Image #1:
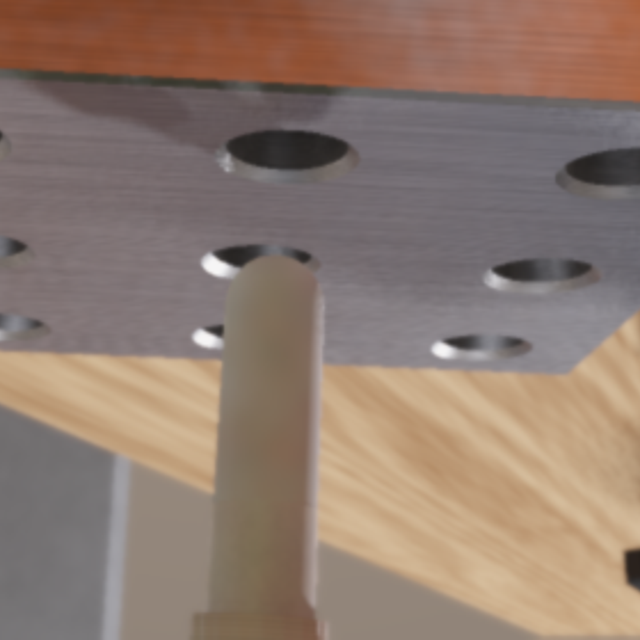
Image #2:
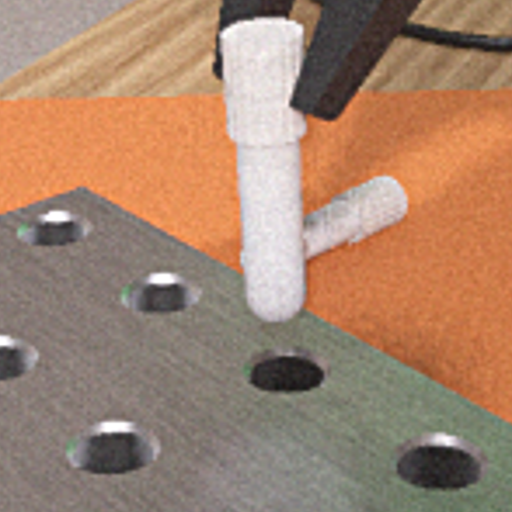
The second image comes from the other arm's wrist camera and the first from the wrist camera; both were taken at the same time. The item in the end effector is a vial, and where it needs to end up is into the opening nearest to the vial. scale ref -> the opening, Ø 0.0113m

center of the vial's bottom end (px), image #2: x=277, y=318
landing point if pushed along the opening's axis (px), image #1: x=278, y=162
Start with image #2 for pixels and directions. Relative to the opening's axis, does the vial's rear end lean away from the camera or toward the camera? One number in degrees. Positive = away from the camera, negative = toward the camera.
0
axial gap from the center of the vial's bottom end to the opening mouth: 9.1 mm
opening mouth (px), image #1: x=287, y=158
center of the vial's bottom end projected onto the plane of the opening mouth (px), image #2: x=277, y=370
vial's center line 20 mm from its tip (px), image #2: x=270, y=194
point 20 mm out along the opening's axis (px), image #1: x=284, y=377
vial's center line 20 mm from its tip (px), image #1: x=265, y=492
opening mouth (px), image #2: x=286, y=369
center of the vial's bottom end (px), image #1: x=277, y=257
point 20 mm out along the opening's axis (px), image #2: x=286, y=251
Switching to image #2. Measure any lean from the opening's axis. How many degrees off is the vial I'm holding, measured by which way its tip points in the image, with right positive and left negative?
2°
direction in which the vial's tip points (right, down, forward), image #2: [0.08, 0.83, 0.56]
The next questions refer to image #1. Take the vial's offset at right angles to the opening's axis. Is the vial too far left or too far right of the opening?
left
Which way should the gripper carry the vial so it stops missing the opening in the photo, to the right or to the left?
It should carry it to the right.
